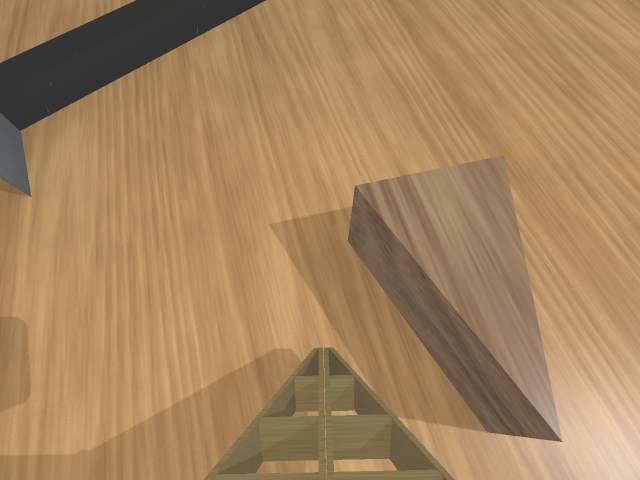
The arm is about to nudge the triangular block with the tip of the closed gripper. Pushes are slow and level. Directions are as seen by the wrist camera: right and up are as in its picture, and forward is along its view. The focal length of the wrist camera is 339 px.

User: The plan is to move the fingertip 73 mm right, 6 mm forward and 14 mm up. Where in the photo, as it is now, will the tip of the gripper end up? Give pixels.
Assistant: (521, 317)

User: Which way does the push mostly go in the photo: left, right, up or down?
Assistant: right

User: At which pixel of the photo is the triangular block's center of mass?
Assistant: (443, 265)

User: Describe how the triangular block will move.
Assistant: It slides, and turns counterclockwise by about 45° (seen from above).
